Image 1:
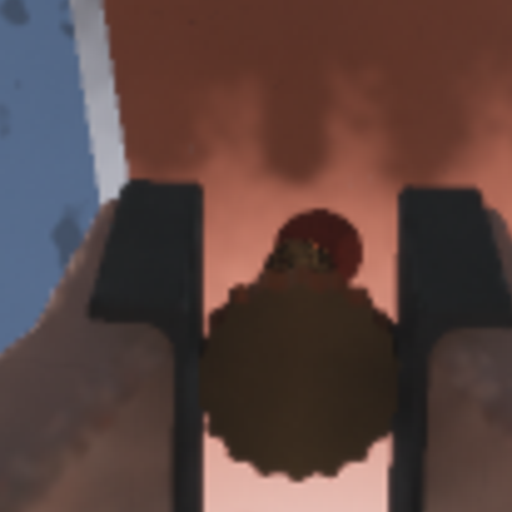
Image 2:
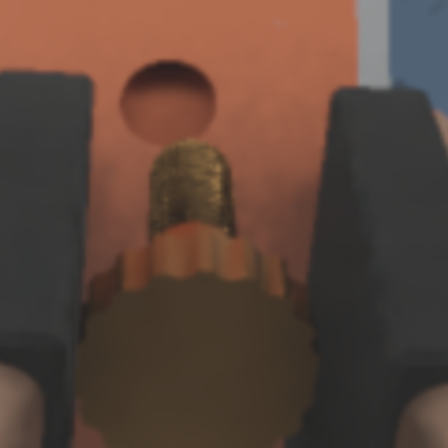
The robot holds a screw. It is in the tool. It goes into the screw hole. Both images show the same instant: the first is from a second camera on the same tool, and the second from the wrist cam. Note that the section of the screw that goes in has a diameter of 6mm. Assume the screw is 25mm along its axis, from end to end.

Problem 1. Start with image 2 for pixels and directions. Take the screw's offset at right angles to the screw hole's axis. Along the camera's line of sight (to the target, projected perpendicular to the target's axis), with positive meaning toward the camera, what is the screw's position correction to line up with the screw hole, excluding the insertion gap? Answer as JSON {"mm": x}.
{"mm": 1}
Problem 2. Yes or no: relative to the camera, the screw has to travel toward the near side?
Yes
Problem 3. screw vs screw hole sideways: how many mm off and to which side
2 mm, right
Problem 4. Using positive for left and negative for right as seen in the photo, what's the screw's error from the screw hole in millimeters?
-2 mm
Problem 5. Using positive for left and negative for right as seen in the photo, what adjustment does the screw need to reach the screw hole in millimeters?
+2 mm
